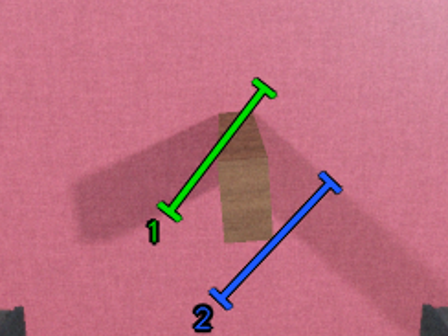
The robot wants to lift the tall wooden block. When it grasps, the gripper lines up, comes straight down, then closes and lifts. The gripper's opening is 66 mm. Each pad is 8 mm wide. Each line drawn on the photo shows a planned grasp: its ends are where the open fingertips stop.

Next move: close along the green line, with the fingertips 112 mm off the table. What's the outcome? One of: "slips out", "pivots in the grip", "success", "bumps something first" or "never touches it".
slips out
